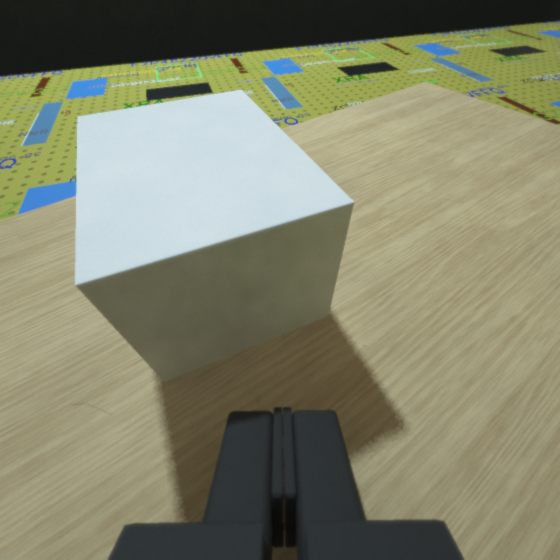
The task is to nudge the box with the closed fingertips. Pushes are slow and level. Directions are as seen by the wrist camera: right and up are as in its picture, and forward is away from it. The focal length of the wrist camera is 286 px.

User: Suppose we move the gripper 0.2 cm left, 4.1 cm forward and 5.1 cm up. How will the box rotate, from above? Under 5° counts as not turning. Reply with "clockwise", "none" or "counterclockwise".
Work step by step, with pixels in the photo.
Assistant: The push goes from [282, 427] to [276, 262].
In the photo, it goes mostly up.
The center of mass is at [207, 219]. Projected to the push's height, it's at [214, 247].
The push's line passes right of the center of mass.
Pushing up, right of the center of mass, turns it counterclockwise.
Answer: counterclockwise

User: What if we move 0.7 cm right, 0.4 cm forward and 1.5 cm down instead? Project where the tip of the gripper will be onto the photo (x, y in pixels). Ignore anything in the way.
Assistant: [306, 467]

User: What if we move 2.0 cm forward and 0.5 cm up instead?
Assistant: [282, 386]

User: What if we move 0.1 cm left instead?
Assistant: [279, 427]
